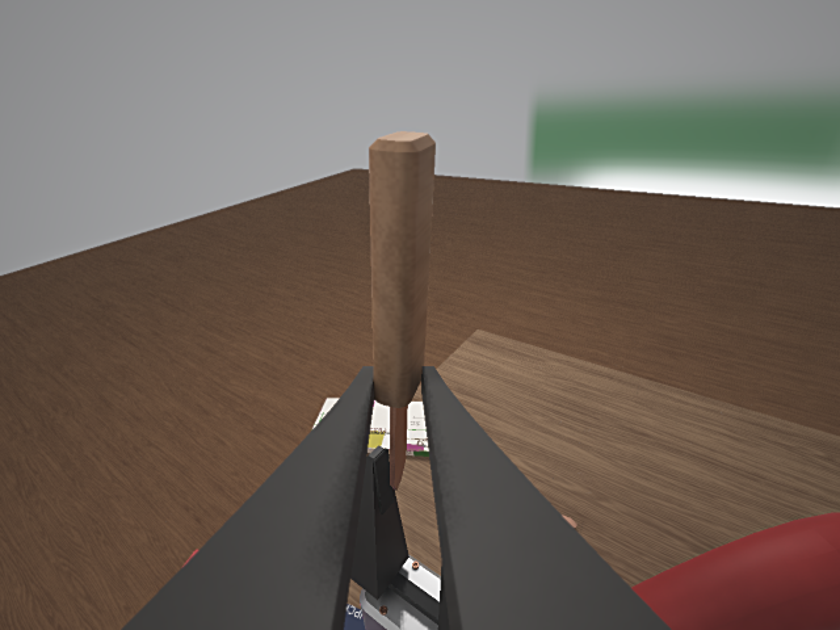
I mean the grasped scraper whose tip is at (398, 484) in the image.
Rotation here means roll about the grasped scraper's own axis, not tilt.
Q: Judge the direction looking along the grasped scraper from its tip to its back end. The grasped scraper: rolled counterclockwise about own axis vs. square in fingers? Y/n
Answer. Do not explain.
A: yes
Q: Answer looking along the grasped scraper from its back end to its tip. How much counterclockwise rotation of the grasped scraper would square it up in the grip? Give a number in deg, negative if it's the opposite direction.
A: 19
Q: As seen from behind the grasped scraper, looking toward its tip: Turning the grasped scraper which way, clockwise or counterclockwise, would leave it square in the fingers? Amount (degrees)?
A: counterclockwise, 19 degrees
